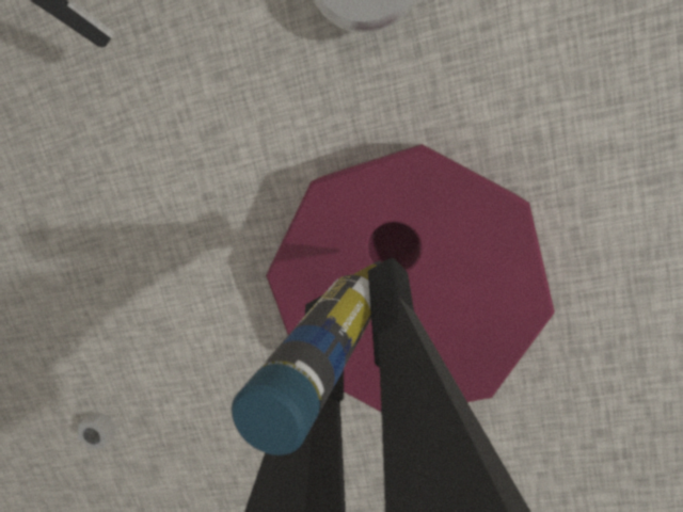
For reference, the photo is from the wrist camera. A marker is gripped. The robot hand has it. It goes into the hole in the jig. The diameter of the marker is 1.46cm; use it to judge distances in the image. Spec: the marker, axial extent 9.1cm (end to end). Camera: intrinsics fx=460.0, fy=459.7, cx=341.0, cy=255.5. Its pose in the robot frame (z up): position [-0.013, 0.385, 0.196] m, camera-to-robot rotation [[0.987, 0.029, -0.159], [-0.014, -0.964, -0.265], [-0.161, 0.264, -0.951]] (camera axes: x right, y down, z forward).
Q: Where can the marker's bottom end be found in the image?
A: (379, 262)
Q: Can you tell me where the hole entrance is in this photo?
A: (393, 248)
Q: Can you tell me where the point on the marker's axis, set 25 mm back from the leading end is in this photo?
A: (361, 288)
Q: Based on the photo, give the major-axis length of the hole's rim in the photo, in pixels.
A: 52
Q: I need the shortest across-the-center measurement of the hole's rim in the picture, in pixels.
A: 50
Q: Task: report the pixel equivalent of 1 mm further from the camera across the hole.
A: 2.5
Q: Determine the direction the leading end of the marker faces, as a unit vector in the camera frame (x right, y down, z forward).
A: [0.30, -0.30, 0.91]
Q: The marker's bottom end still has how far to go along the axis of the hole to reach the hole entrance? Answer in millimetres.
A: Unclear from nearly end-on: about 5 to 23 mm. A look from the side would settle it.
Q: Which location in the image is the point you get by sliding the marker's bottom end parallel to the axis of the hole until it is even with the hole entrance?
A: (382, 251)
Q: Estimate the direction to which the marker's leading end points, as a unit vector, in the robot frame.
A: [0.14, 0.04, -0.99]
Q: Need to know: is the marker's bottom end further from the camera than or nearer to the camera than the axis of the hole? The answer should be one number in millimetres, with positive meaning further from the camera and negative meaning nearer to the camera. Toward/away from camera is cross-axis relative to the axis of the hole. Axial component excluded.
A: +2.4
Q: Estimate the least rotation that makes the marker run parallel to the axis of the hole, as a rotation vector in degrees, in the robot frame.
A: [-3, 8, 0]
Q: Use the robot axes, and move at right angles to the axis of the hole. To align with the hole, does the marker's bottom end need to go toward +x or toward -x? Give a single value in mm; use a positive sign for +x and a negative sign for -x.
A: +4.2
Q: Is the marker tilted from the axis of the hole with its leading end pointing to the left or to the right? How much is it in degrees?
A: 7° right
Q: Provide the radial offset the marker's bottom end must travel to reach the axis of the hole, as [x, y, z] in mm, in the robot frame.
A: [4.2, 1.5, 0.0]
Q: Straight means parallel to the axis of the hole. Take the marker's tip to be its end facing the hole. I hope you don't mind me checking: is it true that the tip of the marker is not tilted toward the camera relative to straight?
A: No
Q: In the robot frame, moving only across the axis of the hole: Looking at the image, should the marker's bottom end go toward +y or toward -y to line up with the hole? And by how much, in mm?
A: 1.5 mm +y
